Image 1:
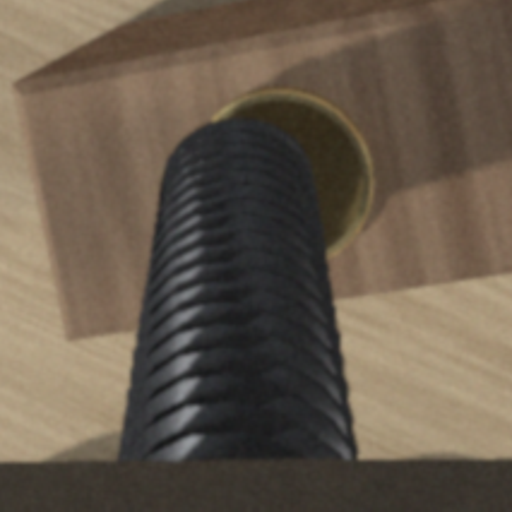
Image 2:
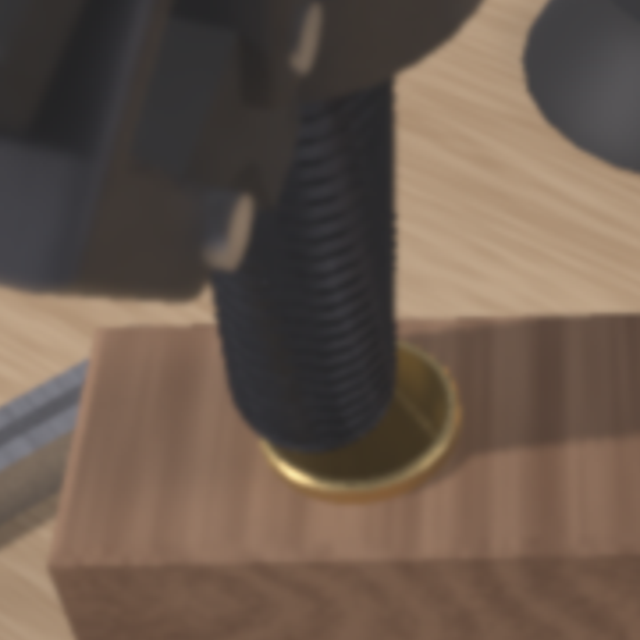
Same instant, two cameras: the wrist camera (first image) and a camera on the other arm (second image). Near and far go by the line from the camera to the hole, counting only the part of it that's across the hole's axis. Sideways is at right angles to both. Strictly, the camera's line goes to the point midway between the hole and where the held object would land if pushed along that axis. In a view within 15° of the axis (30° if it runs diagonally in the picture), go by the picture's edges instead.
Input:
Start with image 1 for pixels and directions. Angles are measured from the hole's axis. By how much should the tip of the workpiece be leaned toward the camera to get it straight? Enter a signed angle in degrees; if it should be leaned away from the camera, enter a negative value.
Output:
-8°

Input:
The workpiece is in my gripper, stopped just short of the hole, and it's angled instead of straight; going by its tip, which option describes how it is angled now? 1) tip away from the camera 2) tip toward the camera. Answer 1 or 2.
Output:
2

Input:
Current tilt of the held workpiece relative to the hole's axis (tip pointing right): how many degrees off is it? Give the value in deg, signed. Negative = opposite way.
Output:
-11

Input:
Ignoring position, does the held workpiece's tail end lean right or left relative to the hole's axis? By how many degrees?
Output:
Right, 11°
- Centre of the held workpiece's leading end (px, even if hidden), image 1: (237, 185)
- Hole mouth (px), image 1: (280, 181)
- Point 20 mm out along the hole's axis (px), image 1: (263, 235)
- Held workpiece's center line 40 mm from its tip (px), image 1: (238, 408)
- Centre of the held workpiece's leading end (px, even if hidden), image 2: (313, 381)
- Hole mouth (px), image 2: (358, 408)
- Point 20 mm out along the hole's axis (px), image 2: (339, 291)
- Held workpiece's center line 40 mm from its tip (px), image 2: (295, 189)
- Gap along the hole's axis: 3 mm
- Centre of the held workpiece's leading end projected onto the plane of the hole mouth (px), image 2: (316, 400)
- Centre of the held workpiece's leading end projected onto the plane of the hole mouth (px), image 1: (241, 177)
